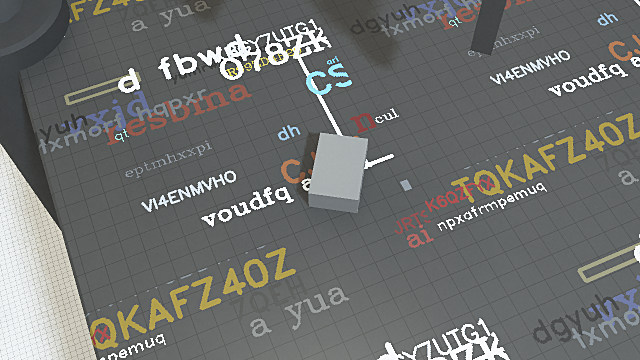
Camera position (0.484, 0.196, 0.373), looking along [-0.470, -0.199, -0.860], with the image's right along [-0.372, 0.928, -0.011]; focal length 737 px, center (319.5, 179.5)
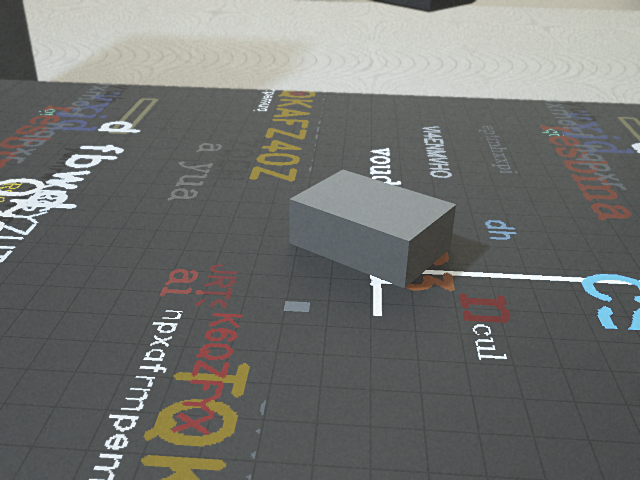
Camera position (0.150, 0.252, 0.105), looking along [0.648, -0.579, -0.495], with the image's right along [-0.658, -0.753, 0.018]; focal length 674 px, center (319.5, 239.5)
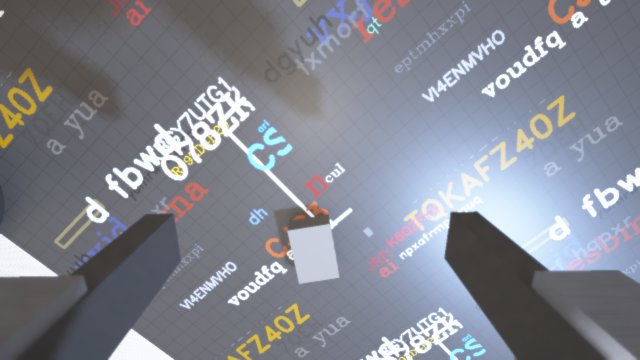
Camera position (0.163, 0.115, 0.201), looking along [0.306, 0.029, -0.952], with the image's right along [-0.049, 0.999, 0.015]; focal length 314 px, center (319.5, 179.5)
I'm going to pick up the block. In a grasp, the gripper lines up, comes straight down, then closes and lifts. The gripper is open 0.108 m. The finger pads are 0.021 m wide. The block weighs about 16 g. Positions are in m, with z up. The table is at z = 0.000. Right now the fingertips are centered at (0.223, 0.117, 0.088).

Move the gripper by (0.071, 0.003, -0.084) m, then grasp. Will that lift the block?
Yes

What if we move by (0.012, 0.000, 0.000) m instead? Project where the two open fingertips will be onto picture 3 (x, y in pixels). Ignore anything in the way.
(180, 262) and (441, 260)

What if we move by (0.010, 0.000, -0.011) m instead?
(190, 246) and (432, 243)

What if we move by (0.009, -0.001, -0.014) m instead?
(191, 240) and (429, 238)

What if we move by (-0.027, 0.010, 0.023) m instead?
(170, 196) and (521, 193)

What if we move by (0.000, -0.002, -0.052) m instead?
(212, 192) and (405, 191)

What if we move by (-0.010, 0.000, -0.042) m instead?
(210, 181) and (418, 179)

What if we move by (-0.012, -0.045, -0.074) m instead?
(152, 159) and (330, 158)
